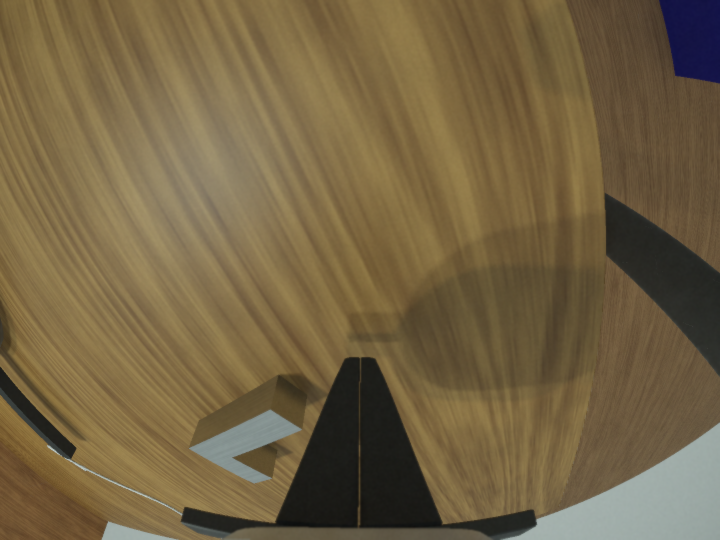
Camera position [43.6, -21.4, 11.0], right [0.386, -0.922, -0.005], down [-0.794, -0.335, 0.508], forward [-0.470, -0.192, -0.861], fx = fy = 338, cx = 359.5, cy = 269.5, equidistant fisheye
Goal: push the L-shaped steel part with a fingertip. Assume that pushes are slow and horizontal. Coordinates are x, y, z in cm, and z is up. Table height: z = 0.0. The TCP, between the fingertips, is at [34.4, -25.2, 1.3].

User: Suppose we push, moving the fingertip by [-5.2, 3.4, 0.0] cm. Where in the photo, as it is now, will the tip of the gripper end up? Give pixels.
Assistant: [256, 405]

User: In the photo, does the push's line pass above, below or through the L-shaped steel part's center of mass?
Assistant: Above it

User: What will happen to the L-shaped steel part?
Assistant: It slides, and turns counterclockwise by about 10° (seen from above).
